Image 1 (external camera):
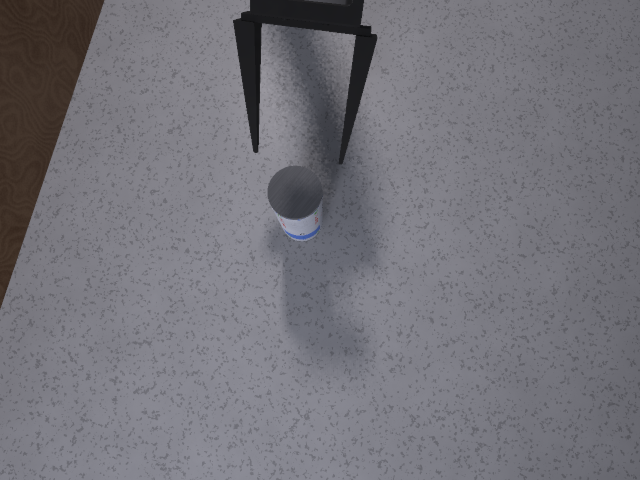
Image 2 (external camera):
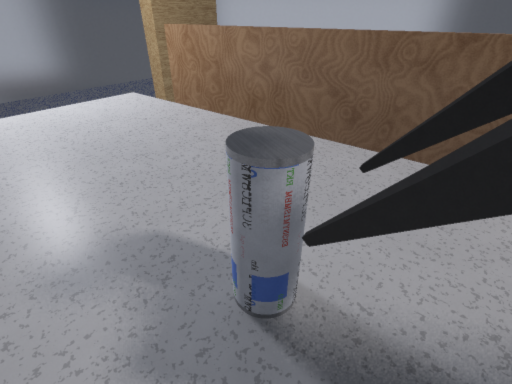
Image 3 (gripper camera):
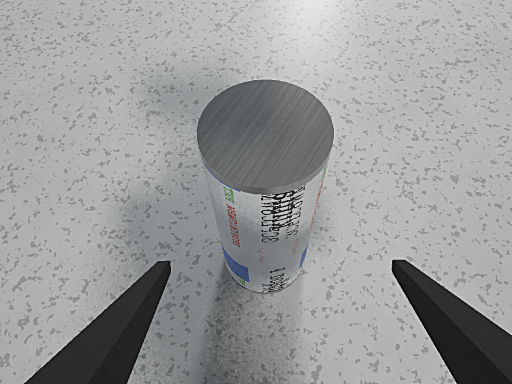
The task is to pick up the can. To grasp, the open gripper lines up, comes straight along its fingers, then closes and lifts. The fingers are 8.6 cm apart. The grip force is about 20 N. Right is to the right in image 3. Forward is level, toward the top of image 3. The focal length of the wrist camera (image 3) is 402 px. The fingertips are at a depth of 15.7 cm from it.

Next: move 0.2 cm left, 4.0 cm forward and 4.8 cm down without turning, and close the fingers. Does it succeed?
Yes.
